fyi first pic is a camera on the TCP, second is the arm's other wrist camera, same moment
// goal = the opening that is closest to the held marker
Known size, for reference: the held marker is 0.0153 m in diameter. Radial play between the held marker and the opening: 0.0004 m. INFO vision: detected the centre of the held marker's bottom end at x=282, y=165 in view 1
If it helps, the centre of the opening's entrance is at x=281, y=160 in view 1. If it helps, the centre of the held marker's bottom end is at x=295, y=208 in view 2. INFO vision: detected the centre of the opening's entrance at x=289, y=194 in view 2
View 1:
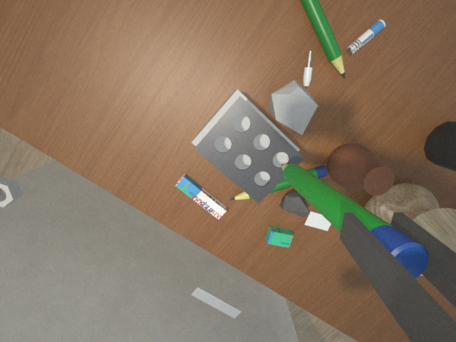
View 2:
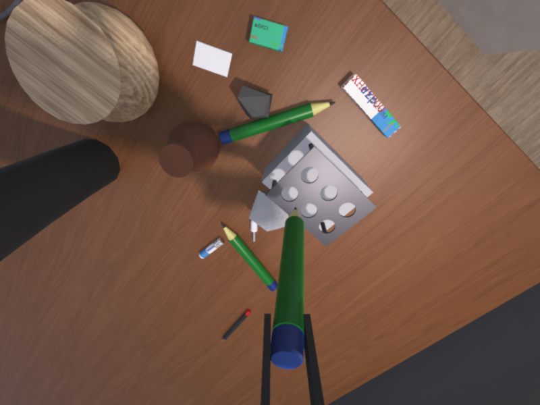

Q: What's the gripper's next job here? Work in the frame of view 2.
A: Tilt the held marker's rear end 4 degrees right and 3 degrees towards the camera, pivoting on its leading end. Shift the held marker 4.8 mm left and 2.8 mm towards the camera. Then slide it straight in.
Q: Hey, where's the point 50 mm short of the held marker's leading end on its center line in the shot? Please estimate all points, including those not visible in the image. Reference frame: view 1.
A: x=305, y=183
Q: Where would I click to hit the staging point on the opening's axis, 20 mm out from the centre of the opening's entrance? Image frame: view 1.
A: x=286, y=166
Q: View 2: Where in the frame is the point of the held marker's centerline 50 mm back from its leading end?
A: x=293, y=243
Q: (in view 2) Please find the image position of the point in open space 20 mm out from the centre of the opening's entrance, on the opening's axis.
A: x=289, y=203
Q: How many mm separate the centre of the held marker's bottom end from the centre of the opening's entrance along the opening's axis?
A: 24.1 mm
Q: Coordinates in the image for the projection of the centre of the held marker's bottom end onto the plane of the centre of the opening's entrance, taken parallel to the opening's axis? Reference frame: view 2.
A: x=294, y=196
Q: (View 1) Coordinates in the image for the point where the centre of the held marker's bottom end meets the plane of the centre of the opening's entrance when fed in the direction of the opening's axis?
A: x=276, y=157
